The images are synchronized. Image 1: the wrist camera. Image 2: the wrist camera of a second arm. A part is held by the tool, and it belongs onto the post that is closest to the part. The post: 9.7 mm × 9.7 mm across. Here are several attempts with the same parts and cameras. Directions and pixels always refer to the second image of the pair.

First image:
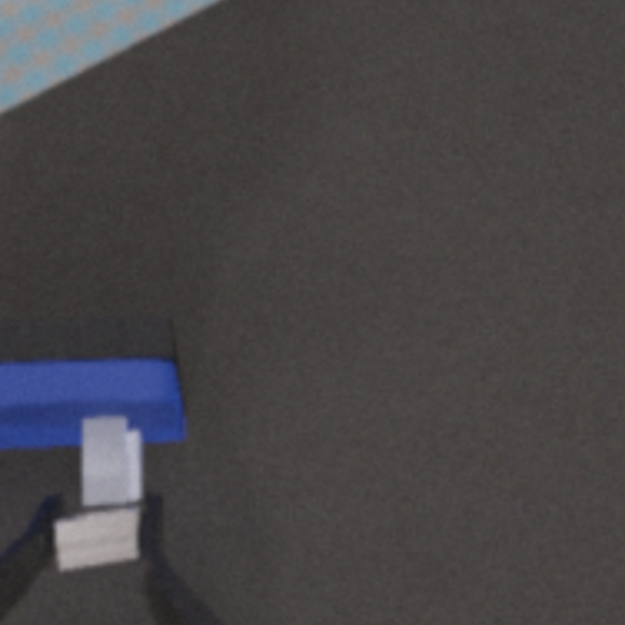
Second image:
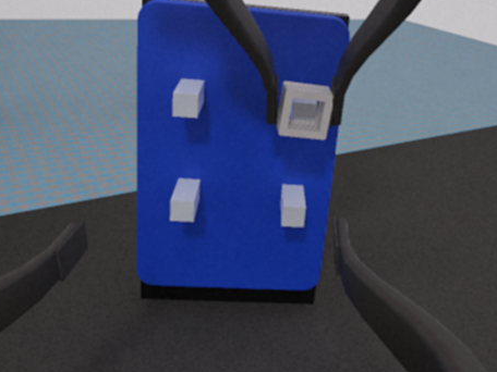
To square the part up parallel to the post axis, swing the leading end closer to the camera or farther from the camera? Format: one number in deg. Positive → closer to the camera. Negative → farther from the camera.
-3

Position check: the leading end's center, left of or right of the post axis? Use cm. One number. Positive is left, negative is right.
0.0

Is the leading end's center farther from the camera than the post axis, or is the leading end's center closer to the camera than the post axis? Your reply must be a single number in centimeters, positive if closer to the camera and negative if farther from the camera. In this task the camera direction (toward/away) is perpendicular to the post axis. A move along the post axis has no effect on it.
0.5

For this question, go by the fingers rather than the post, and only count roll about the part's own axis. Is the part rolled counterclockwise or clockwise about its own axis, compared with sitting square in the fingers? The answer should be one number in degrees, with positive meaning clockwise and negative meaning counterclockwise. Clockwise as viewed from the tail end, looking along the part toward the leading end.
8

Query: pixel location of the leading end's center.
x=302, y=105

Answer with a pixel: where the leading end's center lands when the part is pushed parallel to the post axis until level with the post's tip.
x=302, y=103

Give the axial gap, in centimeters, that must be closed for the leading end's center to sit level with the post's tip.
0.2 cm

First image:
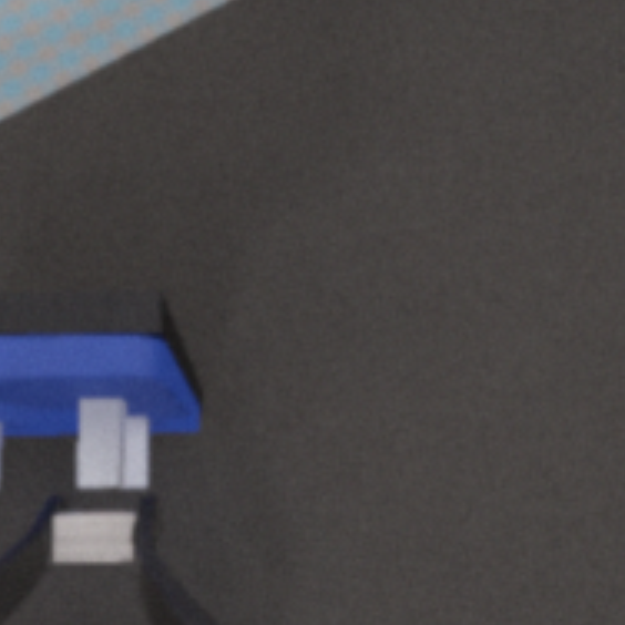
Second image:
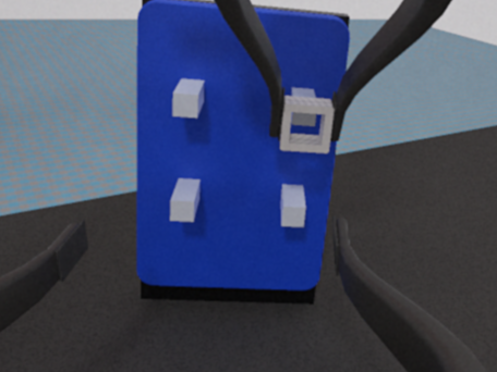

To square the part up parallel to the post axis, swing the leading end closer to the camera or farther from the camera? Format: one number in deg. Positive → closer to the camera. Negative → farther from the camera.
0

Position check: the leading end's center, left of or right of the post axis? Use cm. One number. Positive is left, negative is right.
0.0

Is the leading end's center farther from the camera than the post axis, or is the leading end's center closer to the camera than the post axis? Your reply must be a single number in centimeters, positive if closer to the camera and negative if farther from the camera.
0.0

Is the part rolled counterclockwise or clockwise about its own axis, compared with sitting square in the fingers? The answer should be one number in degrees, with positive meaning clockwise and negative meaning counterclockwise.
0

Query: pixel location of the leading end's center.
x=305, y=119

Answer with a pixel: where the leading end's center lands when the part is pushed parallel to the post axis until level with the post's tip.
x=304, y=114

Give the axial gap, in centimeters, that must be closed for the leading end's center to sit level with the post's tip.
0.6 cm

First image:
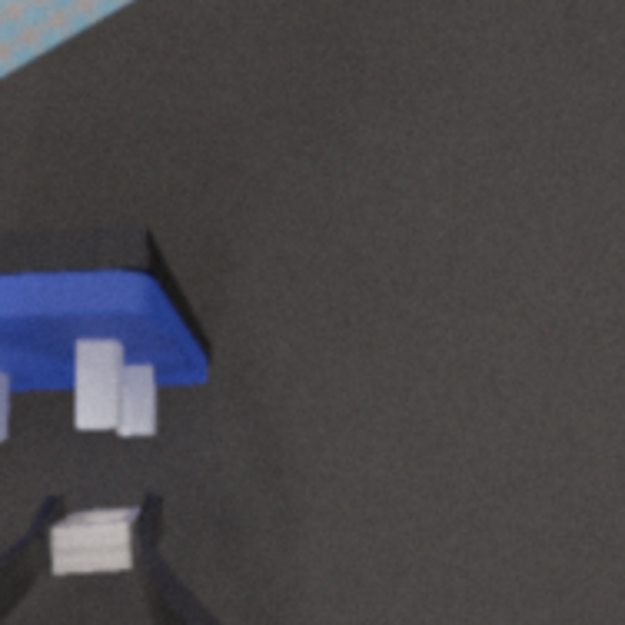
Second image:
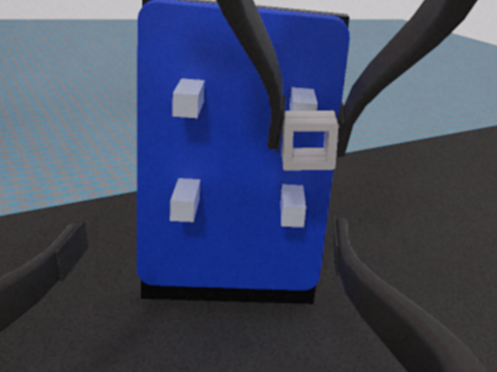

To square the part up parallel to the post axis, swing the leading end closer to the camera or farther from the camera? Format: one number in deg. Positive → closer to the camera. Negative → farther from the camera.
-7

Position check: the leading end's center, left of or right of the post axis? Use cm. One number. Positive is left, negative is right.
0.0

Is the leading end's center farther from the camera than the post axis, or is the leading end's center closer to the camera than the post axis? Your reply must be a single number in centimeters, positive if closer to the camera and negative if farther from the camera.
0.0

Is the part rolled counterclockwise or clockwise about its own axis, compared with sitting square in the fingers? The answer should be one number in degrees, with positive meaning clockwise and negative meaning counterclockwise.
-6

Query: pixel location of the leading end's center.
x=307, y=133

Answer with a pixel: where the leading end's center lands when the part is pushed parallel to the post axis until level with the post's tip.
x=304, y=113

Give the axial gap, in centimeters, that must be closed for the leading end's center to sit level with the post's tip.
2.2 cm

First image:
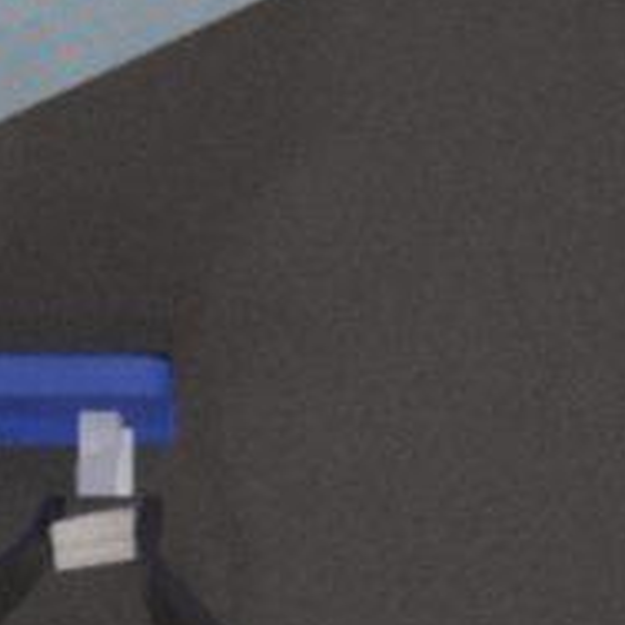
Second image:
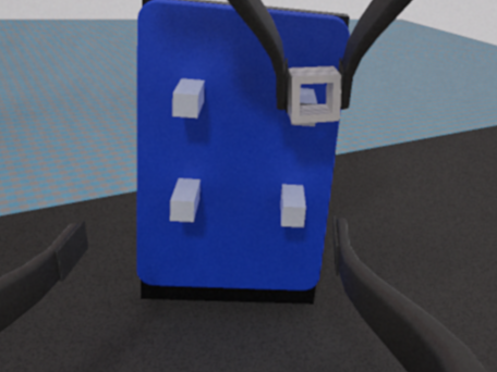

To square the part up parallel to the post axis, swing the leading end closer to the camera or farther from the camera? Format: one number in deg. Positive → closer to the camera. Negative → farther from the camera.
-4

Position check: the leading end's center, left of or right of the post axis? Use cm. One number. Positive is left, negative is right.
-0.5

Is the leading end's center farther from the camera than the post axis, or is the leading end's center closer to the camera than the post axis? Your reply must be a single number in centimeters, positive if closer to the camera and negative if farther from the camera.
1.1

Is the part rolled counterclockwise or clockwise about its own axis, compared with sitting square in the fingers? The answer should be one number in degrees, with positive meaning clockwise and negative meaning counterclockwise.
0

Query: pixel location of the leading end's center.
x=310, y=90

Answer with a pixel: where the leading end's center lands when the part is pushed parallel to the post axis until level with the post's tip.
x=310, y=86

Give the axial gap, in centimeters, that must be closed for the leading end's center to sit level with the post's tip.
0.5 cm

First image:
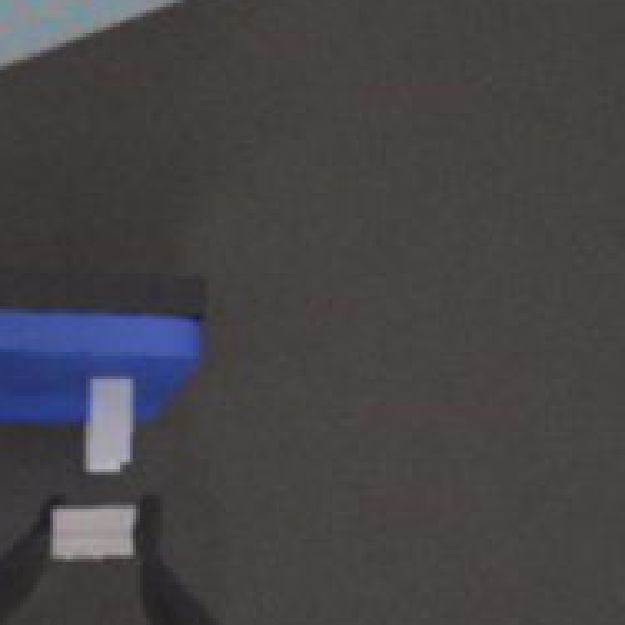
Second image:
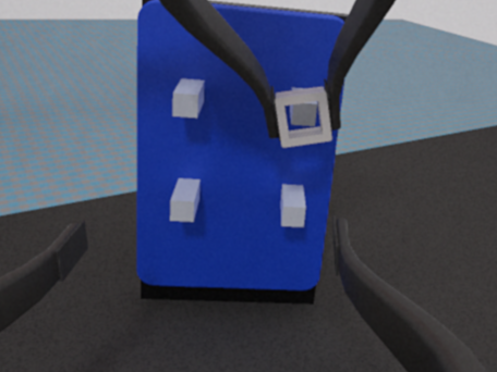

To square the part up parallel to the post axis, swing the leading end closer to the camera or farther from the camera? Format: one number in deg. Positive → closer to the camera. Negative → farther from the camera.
5

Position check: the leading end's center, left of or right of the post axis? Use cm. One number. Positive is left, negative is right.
0.1

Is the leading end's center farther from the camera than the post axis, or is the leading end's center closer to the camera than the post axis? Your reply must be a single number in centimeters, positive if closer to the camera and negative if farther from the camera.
0.5

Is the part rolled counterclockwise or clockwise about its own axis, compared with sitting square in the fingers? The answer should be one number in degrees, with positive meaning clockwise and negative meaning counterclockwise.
0

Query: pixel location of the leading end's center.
x=302, y=113

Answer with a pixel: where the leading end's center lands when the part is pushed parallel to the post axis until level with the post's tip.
x=300, y=103

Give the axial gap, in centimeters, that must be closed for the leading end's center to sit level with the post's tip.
1.1 cm
